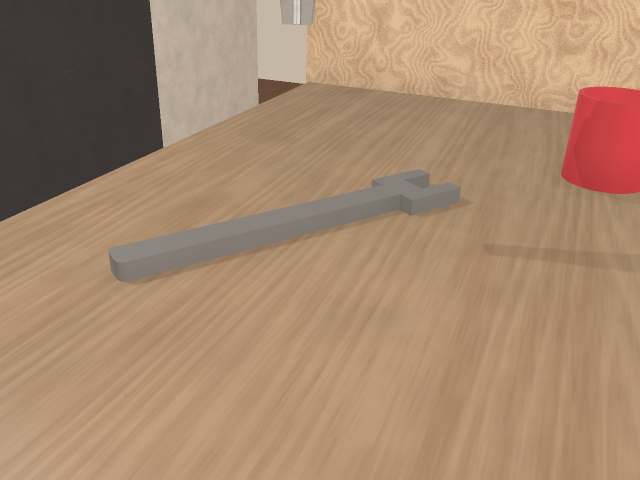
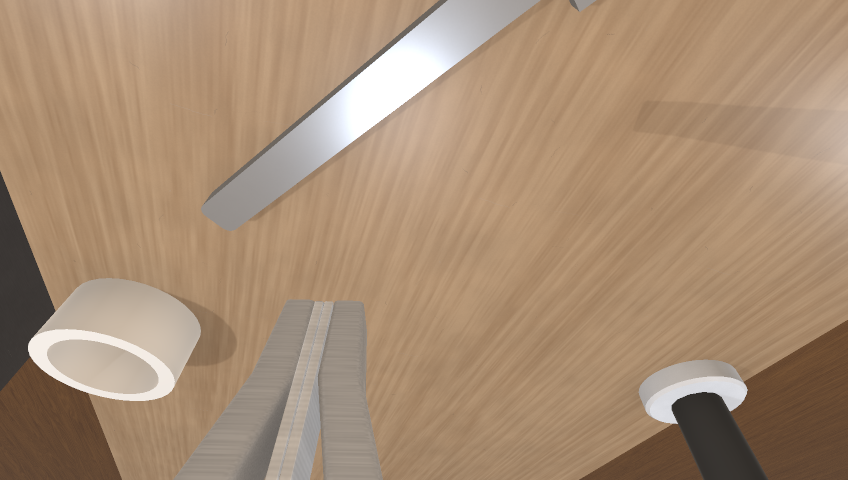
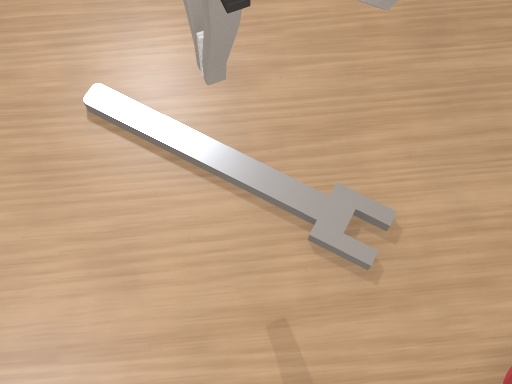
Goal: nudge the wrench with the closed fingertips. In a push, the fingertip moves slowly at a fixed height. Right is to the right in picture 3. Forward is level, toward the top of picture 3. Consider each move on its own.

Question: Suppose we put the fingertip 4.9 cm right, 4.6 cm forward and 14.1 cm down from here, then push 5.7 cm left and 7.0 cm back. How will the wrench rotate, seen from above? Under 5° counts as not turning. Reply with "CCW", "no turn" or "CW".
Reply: CCW

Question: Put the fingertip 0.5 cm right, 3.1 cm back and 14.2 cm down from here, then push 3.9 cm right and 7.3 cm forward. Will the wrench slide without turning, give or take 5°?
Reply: No.

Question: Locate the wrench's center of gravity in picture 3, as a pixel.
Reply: [243, 171]

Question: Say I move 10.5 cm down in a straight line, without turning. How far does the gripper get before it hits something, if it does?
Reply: All the way

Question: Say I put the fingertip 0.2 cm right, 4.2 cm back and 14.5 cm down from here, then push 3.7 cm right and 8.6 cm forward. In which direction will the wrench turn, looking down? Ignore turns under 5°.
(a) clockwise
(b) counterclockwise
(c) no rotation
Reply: a

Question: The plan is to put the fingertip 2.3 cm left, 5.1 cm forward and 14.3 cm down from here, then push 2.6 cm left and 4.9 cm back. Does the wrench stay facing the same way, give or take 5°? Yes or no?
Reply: No

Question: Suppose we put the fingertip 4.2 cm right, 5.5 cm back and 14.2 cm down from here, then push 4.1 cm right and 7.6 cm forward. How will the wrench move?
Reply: It slides, and turns counterclockwise by about 25° (seen from above).

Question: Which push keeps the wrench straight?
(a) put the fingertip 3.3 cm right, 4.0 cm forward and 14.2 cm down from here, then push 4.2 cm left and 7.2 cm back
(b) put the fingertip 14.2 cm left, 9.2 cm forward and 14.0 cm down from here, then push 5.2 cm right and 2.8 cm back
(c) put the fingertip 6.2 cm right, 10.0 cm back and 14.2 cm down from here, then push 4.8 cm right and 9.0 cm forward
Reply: (b)

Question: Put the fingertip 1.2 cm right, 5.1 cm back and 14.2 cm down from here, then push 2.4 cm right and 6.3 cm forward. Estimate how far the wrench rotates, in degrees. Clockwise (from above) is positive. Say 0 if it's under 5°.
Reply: -16

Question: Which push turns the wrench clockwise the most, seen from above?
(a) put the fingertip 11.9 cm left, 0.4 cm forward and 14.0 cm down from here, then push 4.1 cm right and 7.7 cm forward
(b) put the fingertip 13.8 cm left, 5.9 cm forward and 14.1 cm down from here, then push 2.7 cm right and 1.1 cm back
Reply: (a)

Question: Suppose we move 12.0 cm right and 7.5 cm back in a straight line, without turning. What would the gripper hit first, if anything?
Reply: Nothing

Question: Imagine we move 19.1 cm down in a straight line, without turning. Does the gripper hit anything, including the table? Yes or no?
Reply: Yes
